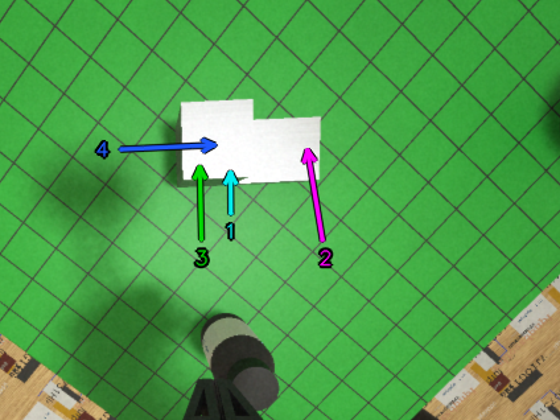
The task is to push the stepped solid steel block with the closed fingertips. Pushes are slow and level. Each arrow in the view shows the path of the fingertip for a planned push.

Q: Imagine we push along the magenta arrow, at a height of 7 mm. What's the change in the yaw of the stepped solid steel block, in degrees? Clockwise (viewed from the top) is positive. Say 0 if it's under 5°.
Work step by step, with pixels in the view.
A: The push goes from (322, 240) to (307, 150).
In the view, it goes mostly up.
The center of mass is at (228, 150). Projected to the push's height, it's at (223, 155).
The push's line passes right of the center of mass.
Pushing up, right of the center of mass, turns it counterclockwise.
Answer: -21
